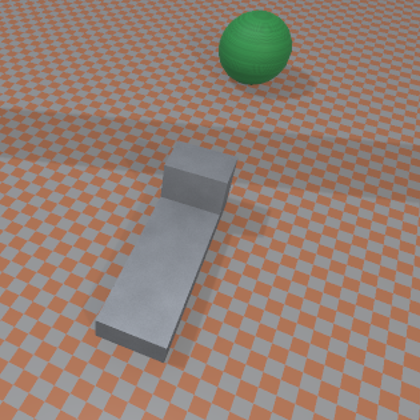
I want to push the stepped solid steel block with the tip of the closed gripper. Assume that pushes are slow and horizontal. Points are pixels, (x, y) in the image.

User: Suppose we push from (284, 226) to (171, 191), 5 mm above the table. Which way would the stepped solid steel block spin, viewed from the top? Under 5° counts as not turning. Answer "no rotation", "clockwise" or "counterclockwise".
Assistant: counterclockwise
